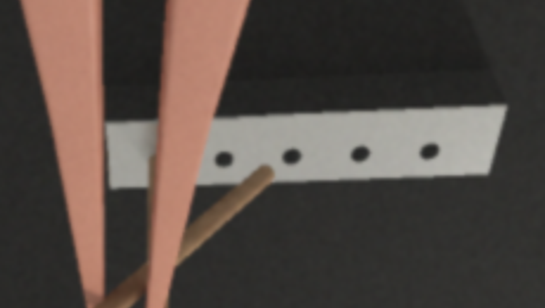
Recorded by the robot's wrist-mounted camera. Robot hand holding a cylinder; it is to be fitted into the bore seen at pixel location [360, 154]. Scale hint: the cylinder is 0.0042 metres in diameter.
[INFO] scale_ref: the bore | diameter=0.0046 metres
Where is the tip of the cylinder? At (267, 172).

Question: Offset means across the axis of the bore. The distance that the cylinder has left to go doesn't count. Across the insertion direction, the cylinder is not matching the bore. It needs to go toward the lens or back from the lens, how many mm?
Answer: Back from the lens, 14.7 mm.
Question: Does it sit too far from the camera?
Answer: No.
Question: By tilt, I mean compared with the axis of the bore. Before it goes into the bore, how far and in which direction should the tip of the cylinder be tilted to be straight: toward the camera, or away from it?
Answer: 17° toward the camera
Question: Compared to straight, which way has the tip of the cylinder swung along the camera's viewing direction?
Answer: Away from the camera
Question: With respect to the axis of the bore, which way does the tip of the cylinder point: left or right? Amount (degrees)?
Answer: Right, 29 degrees
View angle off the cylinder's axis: 36 degrees
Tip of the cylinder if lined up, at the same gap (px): (372, 202)
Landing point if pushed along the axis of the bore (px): (260, 125)
